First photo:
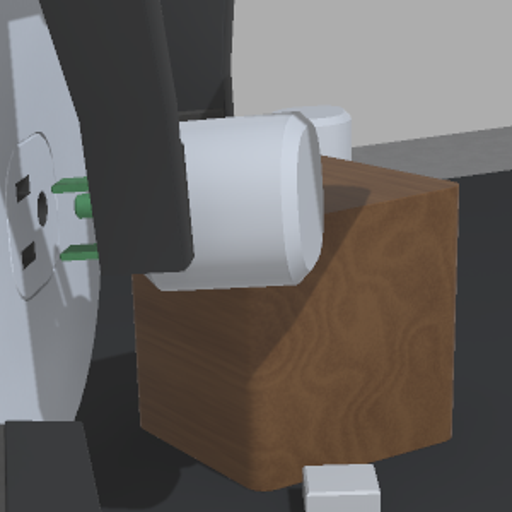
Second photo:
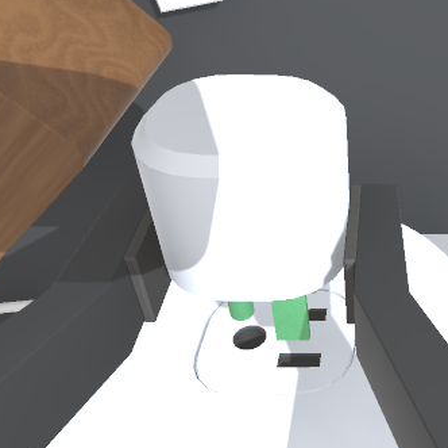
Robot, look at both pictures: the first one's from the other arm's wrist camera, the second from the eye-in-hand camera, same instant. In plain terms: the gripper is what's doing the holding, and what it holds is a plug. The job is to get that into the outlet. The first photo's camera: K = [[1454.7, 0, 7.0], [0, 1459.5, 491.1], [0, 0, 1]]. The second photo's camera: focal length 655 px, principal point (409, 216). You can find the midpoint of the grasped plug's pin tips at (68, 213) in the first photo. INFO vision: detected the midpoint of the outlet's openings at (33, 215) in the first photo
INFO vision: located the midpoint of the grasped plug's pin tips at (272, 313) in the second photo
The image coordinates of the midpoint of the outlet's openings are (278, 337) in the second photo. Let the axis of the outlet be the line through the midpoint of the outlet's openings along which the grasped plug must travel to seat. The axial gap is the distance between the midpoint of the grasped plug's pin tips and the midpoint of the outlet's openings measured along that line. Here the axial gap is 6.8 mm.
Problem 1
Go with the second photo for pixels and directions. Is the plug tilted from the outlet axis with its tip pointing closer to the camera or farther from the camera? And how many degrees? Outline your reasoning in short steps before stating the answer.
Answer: If it were straight, the plug would be seen about 47° from end-on
It's seen about 44° from end-on
Its rear end leans 47 - 44 = 3° closer to the camera, so its tip points farther from the camera
Answer: farther, 3°
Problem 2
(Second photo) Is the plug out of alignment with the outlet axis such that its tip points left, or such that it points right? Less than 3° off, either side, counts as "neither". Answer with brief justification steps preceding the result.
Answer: Tip at (272, 313)
30 mm back along its center line: (253, 193)
If it were straight, that would be at (249, 188)
The difference has a component of 2.7 px right
At about 5.95 px/mm, that's 2.7 / 5.95 = 0.5 mm
Its rear end leans asin(0.5 / 30) = 1° that way, so its tip points left
Answer: neither
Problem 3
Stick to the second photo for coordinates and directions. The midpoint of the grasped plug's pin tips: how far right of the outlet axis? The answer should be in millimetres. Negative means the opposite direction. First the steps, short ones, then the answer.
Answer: Tip at (272, 313), outlet at (278, 337)
Gap along the axis ≈ 6.8 mm
Pushed straight in, it lands at (276, 337)
Its miss has a component of 1.9 px left
Scale that way ≈ 4.97 px/mm
Offset = 1.9 / 4.97 = 0.4 mm
Answer: -0.4
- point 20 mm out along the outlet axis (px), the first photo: (135, 213)
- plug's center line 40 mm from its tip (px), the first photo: (277, 199)
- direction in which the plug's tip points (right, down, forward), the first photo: [-0.93, 0.00, 0.36]
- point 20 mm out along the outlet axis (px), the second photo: (265, 262)
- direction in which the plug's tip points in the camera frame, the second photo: [-0.03, 0.78, 0.63]
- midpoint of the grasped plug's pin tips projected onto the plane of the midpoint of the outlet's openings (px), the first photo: (34, 214)
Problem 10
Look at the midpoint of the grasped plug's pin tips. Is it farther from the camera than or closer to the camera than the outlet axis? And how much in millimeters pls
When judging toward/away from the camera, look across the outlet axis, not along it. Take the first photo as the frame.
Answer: farther, 0.3 mm
